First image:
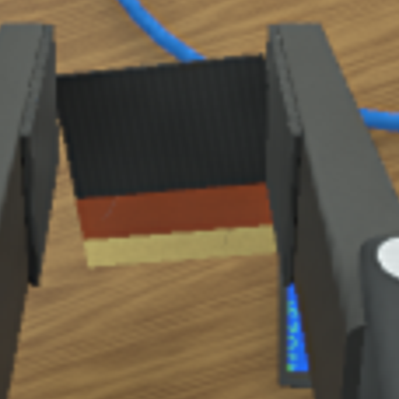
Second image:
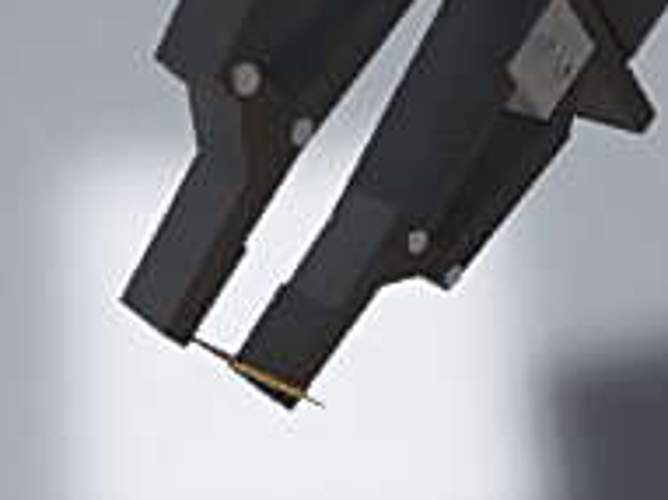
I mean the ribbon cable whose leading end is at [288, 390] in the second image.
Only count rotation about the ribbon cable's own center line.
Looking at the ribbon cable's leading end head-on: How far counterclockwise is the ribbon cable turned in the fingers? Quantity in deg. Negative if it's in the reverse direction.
5
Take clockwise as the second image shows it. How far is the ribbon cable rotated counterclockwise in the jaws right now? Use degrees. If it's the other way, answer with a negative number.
5
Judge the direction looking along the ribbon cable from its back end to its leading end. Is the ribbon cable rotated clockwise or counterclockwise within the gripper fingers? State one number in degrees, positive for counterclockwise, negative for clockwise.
-5
